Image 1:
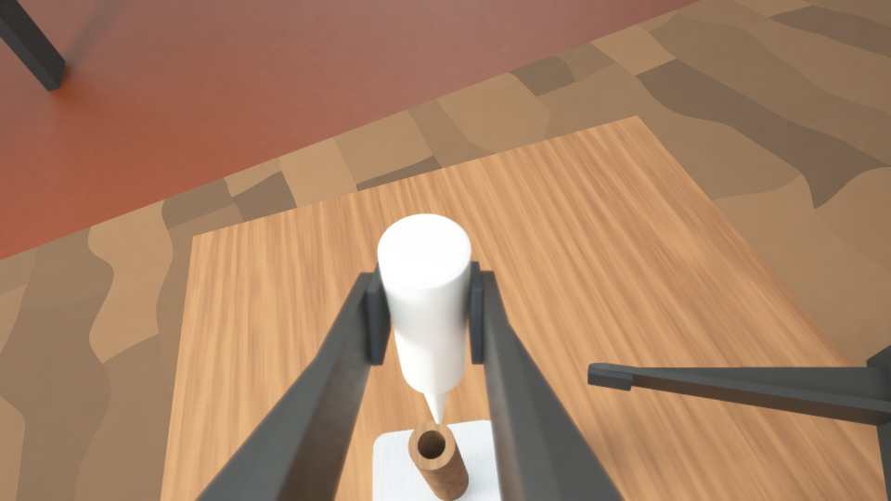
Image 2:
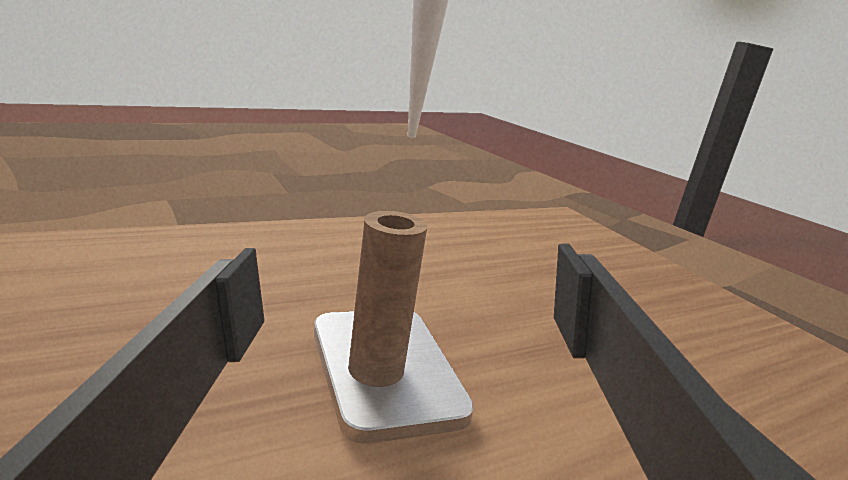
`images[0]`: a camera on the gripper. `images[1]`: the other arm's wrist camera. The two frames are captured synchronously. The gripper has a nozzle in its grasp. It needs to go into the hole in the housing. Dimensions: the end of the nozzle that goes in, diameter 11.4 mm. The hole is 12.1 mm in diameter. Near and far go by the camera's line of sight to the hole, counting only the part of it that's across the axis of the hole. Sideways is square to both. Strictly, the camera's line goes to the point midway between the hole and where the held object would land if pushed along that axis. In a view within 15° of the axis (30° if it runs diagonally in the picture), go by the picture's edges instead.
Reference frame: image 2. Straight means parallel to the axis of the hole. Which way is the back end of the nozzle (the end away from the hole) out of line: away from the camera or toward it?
Toward it

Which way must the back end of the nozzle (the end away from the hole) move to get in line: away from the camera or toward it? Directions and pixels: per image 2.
Away from the camera

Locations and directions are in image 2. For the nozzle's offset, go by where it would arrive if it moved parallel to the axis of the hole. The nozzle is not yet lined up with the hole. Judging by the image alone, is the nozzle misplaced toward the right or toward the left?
Toward the right

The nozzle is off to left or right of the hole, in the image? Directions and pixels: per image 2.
Right

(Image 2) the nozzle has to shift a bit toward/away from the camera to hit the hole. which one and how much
away, 7 mm
